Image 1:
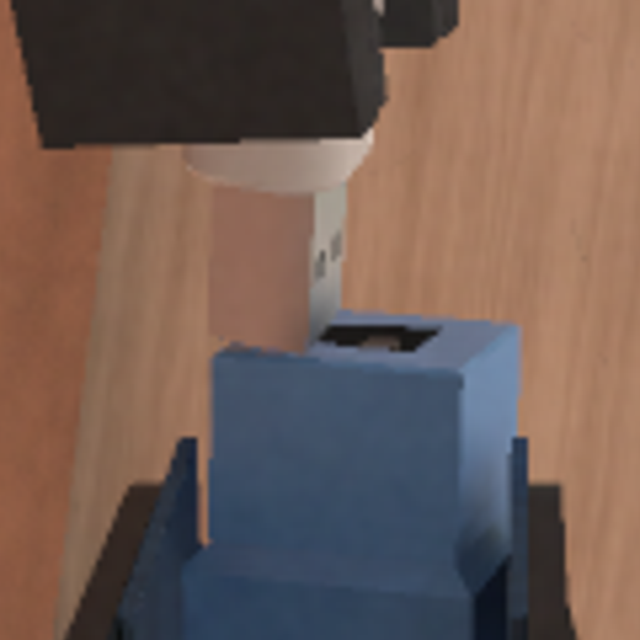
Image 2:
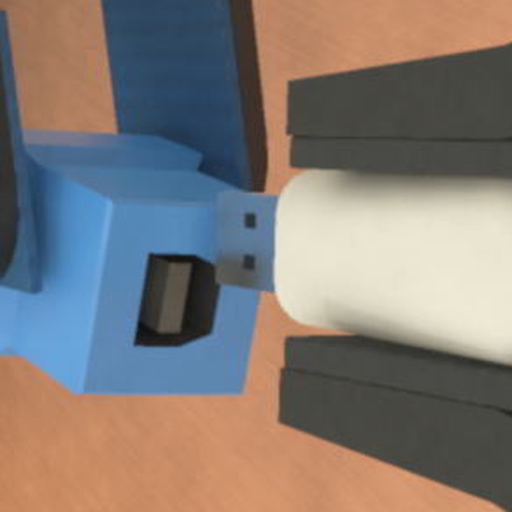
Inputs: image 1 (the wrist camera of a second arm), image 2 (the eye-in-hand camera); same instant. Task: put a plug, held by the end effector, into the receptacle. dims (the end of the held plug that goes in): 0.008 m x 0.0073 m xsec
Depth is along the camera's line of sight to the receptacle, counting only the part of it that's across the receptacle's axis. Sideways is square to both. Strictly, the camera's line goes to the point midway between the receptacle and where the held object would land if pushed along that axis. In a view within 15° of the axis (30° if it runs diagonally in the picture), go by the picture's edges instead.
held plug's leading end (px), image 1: (271,326)
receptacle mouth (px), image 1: (373,336)
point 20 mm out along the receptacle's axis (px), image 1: (381,50)
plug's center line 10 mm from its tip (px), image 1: (278,188)
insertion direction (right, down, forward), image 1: [-0.04, 0.99, 0.12]
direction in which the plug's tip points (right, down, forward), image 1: [-0.08, 0.94, 0.34]
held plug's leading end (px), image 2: (252,238)
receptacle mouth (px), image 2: (179,300)
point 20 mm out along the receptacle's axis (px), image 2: (320,379)
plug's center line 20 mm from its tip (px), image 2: (391,254)
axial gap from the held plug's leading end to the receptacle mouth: 1.4 mm
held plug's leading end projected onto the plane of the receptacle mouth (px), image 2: (243,233)
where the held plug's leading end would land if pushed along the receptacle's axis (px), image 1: (271,347)
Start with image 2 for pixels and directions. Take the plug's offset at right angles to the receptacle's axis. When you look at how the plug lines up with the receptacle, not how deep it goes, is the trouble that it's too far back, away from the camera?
Yes
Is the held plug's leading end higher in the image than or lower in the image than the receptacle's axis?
higher
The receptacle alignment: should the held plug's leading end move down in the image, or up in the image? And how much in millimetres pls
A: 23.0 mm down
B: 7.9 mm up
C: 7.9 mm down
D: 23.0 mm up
C
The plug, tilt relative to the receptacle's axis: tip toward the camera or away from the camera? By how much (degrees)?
9 deg away
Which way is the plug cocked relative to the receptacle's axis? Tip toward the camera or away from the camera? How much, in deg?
9 deg away
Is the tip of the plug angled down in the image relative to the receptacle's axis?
yes
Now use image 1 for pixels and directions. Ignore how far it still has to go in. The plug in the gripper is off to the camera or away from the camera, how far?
To the camera, 4.5 mm.
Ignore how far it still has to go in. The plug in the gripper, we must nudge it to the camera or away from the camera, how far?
Away from the camera, 4.5 mm.
